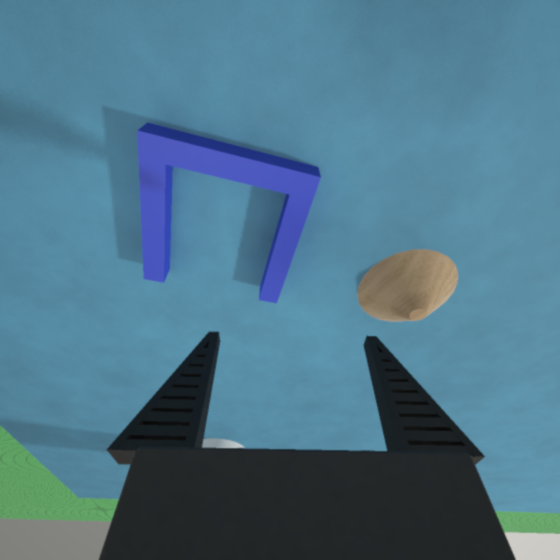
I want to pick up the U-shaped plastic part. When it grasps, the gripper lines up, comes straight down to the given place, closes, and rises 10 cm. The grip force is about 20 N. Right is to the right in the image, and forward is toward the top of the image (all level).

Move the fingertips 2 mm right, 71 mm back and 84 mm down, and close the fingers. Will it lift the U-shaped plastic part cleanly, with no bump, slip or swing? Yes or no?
No

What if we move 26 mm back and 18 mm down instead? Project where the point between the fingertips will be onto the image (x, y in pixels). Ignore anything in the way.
(290, 342)

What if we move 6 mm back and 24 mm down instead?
(291, 308)

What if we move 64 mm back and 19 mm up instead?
(290, 440)

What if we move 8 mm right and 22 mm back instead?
(306, 366)
